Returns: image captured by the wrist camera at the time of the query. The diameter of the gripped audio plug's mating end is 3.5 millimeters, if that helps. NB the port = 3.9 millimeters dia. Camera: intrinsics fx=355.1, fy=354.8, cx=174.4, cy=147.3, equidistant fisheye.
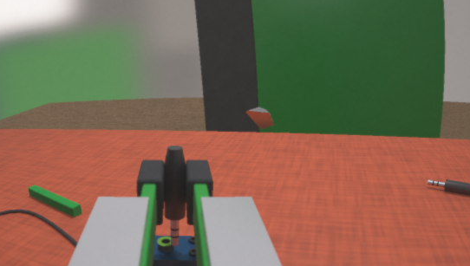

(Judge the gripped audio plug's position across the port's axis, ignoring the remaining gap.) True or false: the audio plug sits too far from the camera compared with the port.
False
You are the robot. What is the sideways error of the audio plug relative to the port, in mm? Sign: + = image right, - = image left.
+3.7 mm
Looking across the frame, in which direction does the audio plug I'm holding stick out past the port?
To the right.
